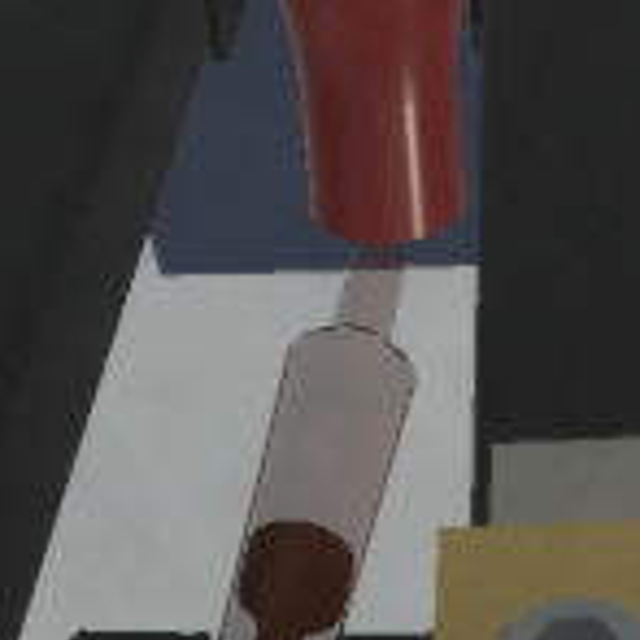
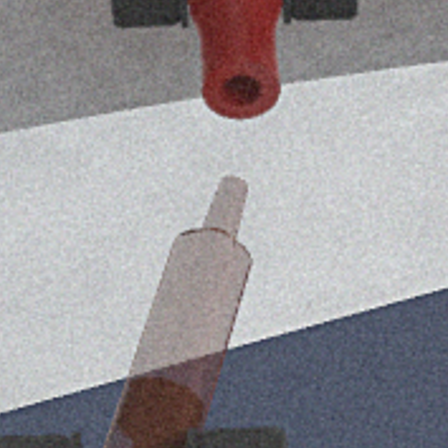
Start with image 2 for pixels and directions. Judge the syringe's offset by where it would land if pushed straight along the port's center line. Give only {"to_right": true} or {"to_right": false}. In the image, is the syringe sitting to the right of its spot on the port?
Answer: {"to_right": false}
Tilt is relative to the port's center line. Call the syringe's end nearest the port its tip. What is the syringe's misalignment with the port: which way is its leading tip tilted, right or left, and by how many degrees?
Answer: Right, 16 degrees
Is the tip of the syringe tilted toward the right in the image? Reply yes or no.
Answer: yes
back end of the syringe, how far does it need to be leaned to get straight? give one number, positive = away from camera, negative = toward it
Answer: -4°
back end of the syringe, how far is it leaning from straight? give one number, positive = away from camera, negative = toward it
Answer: +4°
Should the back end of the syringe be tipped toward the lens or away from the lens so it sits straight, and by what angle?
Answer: Toward the lens, 4°
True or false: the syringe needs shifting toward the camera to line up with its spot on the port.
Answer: True
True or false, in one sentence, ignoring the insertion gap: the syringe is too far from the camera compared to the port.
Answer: True, it is too far from the camera.
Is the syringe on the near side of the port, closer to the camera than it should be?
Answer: No
